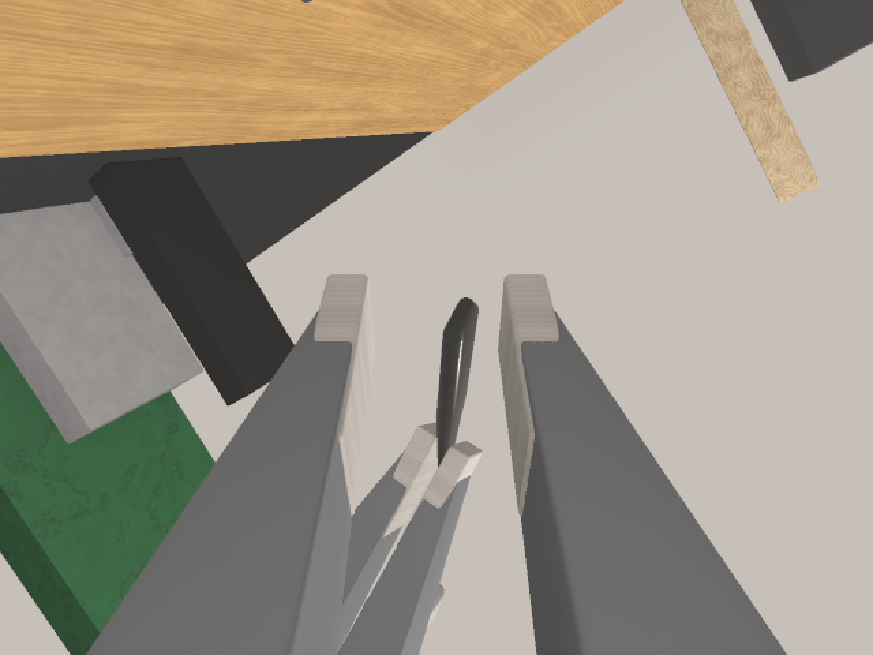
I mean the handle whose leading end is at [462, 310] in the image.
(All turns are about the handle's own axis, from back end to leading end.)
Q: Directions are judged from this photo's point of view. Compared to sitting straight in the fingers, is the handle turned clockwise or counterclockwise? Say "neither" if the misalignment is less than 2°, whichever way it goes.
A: Counterclockwise
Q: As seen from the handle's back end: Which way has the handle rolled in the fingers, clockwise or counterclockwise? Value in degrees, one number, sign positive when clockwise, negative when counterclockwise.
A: 11
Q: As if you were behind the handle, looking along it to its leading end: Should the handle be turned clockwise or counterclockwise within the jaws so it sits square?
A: Counterclockwise
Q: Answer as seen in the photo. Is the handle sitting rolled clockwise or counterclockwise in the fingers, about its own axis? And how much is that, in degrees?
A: Counterclockwise, 11°
